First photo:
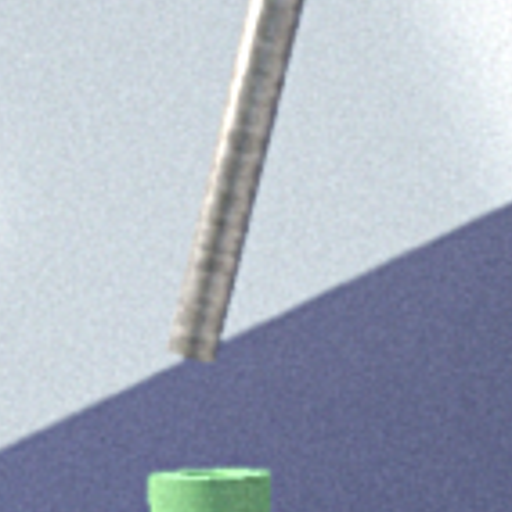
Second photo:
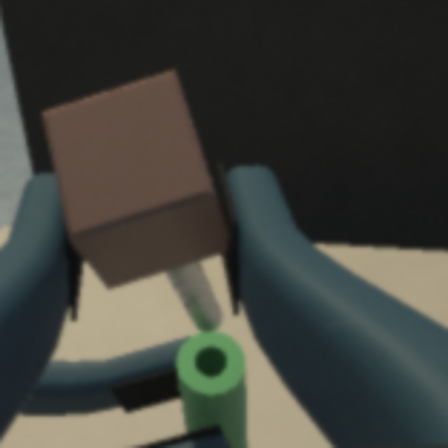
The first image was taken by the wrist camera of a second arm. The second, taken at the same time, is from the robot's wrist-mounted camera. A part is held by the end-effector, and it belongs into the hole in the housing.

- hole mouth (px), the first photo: [209, 474]
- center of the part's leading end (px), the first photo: [190, 355]
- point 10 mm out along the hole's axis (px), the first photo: [206, 369]
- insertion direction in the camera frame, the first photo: [0.03, 1.00, 0.05]
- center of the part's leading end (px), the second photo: [207, 316]
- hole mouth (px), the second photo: [211, 361]
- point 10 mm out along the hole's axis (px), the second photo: [208, 329]
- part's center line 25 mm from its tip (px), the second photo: [183, 268]
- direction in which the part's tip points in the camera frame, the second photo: [0.19, 0.50, 0.84]
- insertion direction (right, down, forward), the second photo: [0.09, 0.74, 0.67]
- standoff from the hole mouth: 1.14 cm
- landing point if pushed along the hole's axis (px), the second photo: [210, 353]
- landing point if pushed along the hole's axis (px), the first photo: [194, 474]
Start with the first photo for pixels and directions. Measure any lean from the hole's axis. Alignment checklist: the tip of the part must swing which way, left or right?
right
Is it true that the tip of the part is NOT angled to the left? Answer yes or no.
no
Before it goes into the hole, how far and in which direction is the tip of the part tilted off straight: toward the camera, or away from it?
9° away from the camera
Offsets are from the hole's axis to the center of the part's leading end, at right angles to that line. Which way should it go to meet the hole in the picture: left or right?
Right
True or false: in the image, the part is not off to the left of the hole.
False
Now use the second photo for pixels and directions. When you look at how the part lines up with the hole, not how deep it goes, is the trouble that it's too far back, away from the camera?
Yes
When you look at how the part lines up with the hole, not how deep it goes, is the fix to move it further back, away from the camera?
No
